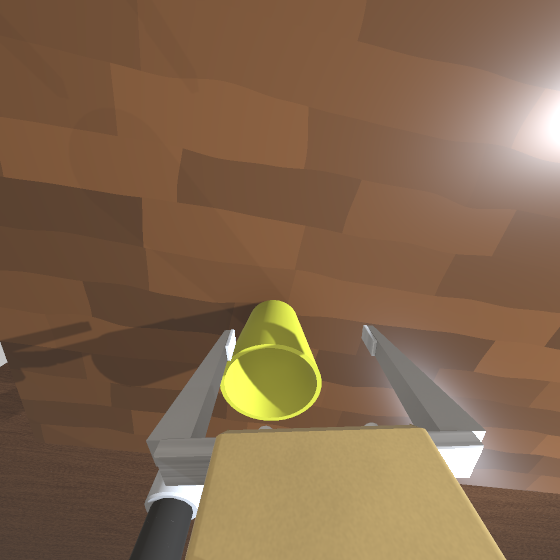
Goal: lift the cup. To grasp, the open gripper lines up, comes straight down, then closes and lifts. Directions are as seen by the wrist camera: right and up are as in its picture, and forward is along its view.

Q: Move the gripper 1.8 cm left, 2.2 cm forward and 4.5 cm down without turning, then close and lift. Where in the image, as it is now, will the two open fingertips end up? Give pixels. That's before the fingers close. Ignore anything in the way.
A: [217, 386] and [328, 382]

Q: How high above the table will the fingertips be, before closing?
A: 8.7 cm

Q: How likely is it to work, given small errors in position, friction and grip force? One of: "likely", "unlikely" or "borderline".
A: likely
